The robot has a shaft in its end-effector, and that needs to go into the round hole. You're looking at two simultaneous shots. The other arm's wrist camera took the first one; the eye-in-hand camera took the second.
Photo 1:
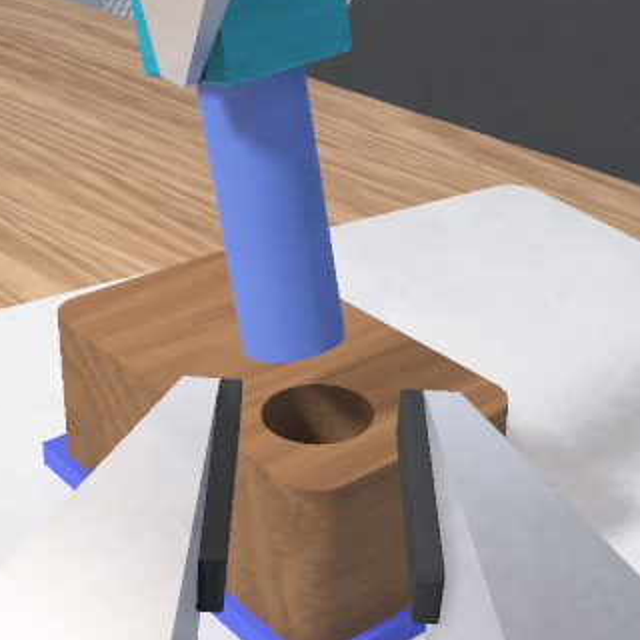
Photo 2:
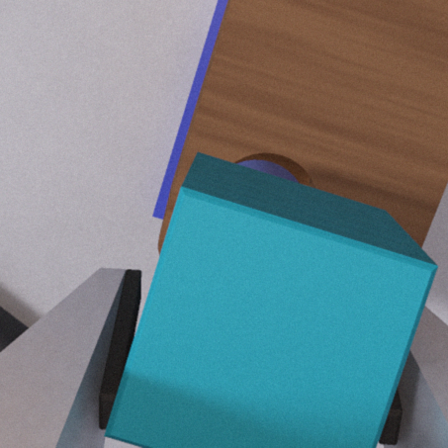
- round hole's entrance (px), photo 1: [317, 413]
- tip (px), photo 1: [294, 340]
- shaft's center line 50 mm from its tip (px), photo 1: [240, 17]
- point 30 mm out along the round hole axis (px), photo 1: [318, 238]
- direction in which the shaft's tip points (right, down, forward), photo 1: [0.15, 0.94, 0.30]
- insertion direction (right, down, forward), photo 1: [-0.01, 0.92, 0.40]
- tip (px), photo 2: [256, 210]
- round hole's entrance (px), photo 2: [265, 203]
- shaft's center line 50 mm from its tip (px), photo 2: [263, 287]
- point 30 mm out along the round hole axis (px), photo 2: [269, 275]
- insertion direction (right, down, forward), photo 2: [0.00, -0.29, 0.96]
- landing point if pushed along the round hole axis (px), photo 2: [255, 184]
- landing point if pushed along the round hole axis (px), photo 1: [294, 411]
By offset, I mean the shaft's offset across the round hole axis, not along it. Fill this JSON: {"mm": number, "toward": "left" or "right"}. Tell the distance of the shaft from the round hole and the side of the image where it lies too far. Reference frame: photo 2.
{"mm": 1, "toward": "left"}
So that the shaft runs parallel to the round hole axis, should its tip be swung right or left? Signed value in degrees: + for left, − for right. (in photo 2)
-1
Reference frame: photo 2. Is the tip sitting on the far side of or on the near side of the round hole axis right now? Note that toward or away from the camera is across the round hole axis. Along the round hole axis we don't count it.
near side
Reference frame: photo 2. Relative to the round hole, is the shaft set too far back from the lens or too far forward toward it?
Too far forward toward the lens, 3 mm.
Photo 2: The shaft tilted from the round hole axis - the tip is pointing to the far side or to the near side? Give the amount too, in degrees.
far side, 11 degrees
